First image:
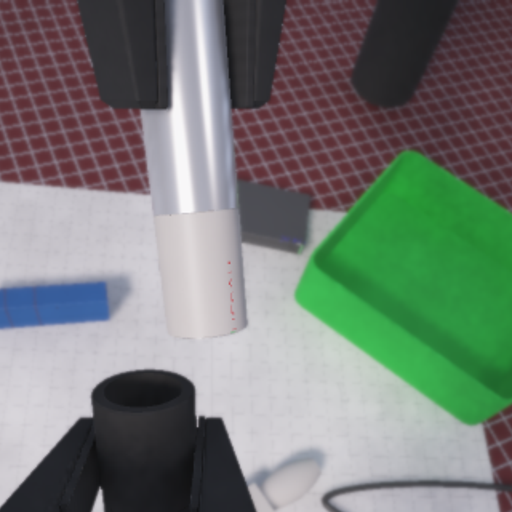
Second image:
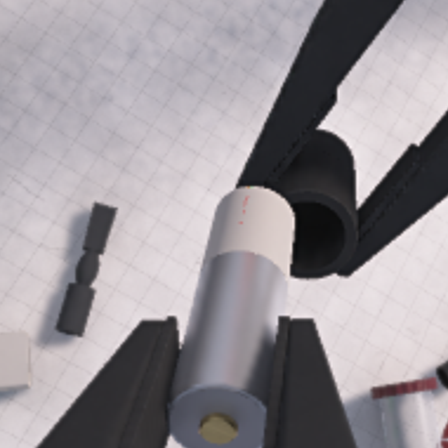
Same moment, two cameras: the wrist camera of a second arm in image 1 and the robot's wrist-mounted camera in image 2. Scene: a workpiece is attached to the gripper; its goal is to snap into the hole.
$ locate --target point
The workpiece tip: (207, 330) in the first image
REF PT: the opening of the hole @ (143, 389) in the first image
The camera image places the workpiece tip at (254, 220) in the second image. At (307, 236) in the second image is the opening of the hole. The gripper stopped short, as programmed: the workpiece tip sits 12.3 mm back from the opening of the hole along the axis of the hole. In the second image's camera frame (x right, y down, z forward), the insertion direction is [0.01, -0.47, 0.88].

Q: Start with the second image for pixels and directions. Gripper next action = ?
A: Swing the workpiece's back end 9 degrees toward the camera, pivoting on its tip. Move the workpiece 10.2 mm right and 7.1 mm away from the camera. Then guide it straight in.
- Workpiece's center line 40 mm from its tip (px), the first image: (182, 77)
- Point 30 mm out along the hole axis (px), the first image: (132, 225)
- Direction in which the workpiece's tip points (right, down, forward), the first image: [0.09, 0.95, 0.31]
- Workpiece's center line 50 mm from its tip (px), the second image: (219, 424)
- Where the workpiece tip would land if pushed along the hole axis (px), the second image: (260, 194)
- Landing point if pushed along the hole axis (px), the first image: (208, 392)

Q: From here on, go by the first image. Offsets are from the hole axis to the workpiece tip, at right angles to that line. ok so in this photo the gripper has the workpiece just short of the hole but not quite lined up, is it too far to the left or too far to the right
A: too far to the right

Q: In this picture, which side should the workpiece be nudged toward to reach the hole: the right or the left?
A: It should be nudged toward the left.

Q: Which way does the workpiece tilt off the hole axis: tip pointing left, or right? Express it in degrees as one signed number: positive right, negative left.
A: 4

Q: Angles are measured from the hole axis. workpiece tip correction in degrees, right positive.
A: -4
